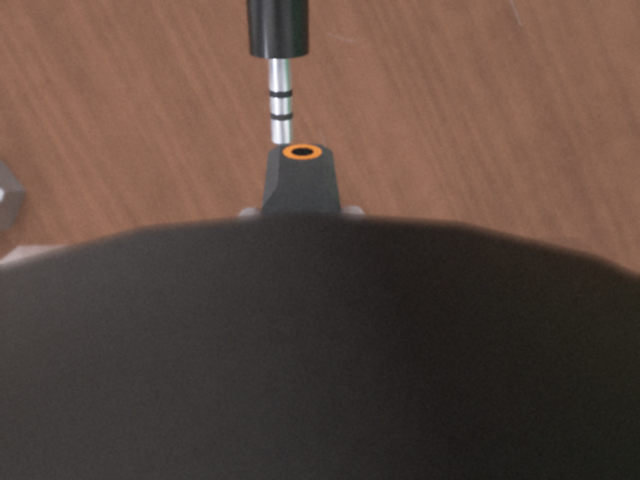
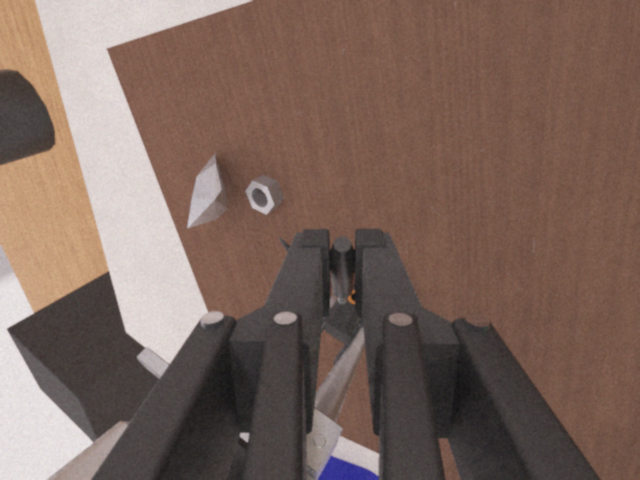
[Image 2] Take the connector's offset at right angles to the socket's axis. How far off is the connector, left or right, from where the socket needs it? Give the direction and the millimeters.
5.6 mm left
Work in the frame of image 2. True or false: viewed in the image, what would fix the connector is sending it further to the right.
True
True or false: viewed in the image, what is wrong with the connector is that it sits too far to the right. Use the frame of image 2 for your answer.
False
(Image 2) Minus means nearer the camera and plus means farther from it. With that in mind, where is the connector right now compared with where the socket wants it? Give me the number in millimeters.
-3.6 mm
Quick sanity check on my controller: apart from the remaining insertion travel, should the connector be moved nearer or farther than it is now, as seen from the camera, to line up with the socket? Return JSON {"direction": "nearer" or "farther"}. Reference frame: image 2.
{"direction": "farther"}
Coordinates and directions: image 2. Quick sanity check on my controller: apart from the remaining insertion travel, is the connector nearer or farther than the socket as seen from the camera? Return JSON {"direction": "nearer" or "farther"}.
{"direction": "nearer"}
